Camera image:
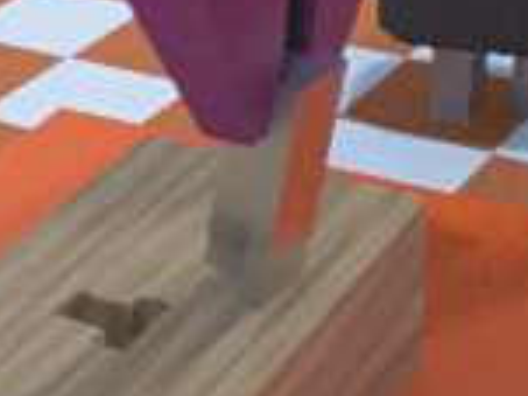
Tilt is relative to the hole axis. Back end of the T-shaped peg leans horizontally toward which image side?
Right
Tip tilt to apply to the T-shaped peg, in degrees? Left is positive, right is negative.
-9°
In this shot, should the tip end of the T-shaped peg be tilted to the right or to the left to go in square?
It should be tilted to the right.
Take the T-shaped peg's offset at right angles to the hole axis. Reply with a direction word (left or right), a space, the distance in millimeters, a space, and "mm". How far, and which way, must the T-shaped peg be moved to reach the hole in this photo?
left 15 mm
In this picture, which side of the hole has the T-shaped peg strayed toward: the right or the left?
It has strayed toward the right.
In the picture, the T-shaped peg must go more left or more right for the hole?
More left
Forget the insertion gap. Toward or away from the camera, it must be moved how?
Toward the camera
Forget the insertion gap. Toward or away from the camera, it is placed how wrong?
Too far away from the camera
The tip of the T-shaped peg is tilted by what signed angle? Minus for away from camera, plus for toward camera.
-8°
